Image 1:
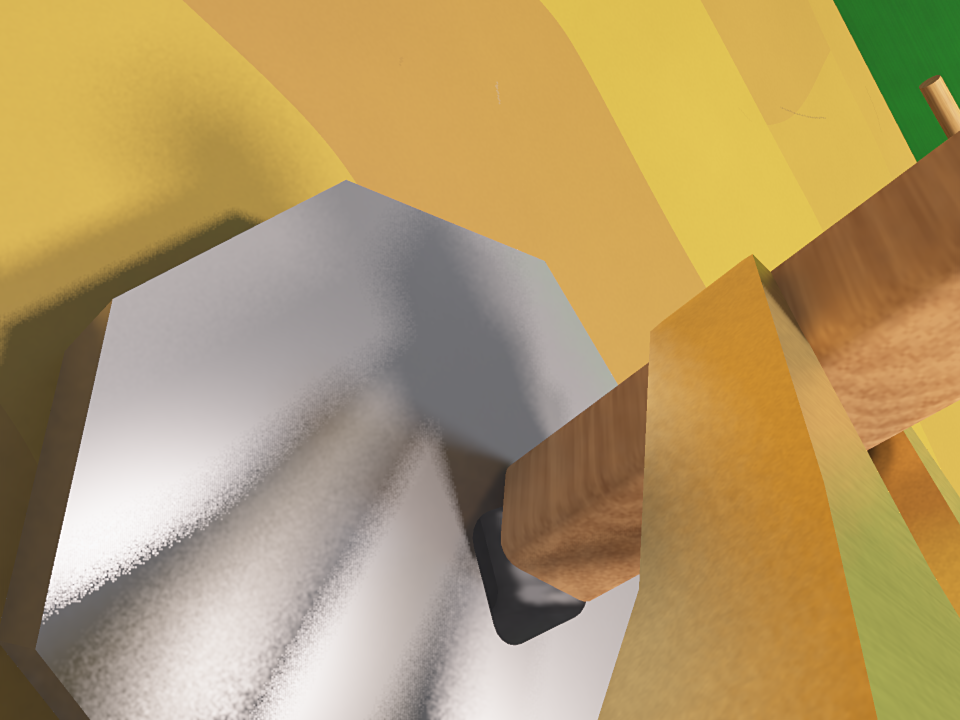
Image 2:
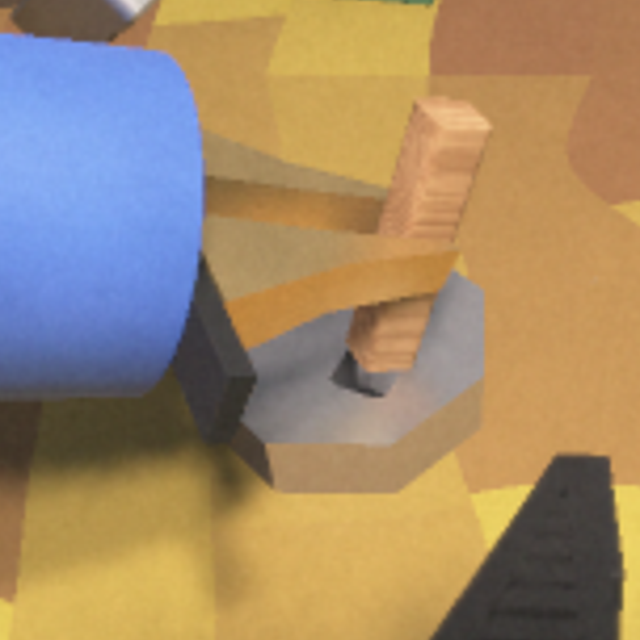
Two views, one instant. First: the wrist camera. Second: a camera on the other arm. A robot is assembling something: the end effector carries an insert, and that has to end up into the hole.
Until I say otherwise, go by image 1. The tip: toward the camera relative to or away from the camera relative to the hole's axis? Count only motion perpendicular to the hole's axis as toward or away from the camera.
Away
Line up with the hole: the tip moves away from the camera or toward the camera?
Toward
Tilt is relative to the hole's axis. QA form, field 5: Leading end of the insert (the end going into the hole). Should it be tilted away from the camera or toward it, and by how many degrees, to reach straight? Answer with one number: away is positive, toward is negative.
6°
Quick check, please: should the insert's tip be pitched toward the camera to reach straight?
No
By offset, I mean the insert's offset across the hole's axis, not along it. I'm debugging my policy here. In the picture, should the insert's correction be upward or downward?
Downward
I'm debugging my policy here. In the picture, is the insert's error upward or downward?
Upward
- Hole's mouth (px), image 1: [532, 565]
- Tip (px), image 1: [550, 530]
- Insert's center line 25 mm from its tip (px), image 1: [707, 430]
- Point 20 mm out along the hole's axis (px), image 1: [656, 559]
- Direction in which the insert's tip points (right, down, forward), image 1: [-0.61, 0.54, 0.58]
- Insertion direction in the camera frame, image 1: [-0.60, 0.22, 0.76]
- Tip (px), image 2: [379, 353]
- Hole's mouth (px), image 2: [368, 369]
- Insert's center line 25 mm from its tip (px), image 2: [403, 272]
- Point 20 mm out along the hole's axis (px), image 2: [363, 316]
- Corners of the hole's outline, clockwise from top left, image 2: [354, 339], [410, 357], [383, 401], [326, 382]
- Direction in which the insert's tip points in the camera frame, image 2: [-0.29, 0.77, 0.57]
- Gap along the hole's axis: 3.2 mm
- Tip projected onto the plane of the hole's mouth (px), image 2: [380, 361]
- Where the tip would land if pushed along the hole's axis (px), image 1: [533, 532]
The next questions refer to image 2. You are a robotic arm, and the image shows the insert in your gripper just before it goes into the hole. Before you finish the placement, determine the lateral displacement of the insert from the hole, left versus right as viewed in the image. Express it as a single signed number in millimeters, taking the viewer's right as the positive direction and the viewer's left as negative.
+3.2 mm
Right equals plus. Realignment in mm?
-3.2 mm
